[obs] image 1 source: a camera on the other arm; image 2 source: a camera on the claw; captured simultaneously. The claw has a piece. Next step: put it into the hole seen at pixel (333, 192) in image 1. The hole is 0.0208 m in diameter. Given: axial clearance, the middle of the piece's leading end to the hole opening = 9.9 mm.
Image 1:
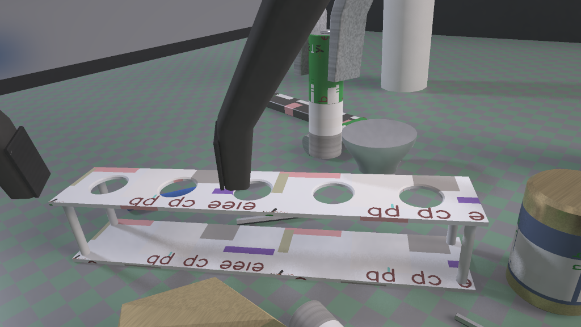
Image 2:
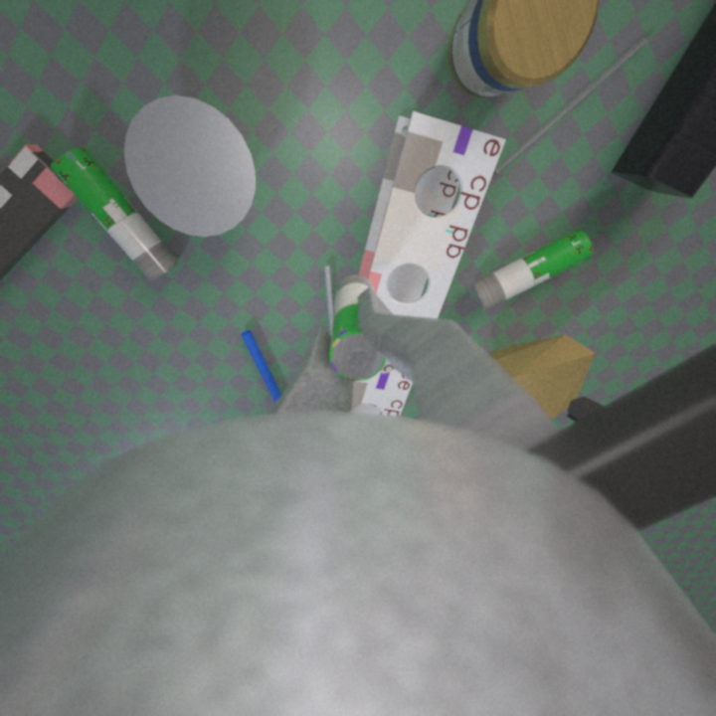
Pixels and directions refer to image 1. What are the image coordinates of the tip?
(325, 152)

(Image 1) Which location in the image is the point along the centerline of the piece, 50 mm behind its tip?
(326, 63)

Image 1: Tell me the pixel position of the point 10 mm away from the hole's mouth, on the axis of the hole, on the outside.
(332, 175)

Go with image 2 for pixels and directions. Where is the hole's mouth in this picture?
(408, 285)

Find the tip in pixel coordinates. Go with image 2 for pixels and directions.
(355, 293)

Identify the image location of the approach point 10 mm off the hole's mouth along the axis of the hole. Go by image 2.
(411, 292)

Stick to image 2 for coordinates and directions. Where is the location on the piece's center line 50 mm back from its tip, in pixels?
(357, 337)

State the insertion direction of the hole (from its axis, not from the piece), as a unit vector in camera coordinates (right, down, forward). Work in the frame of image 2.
[-0.05, -0.51, 0.86]

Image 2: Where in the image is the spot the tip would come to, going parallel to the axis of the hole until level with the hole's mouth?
(354, 286)

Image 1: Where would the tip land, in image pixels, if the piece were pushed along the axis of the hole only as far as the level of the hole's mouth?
(325, 168)

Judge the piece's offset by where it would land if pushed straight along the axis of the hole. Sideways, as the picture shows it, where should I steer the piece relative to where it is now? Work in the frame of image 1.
Further right

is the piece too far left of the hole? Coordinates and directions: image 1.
yes

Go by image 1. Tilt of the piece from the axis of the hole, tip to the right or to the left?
Left

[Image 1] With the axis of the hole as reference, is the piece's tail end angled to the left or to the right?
Right

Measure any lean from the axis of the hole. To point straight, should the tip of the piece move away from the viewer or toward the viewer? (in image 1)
away

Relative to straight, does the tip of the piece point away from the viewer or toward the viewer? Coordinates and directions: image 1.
toward

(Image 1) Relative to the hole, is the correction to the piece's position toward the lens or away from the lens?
Toward the lens

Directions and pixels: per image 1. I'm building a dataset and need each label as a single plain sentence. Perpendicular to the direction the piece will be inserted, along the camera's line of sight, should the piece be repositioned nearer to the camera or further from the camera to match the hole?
It should be repositioned nearer to the camera.

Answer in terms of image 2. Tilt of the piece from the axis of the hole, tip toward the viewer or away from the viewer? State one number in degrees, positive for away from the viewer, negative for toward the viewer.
3

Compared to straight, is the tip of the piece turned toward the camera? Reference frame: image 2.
No
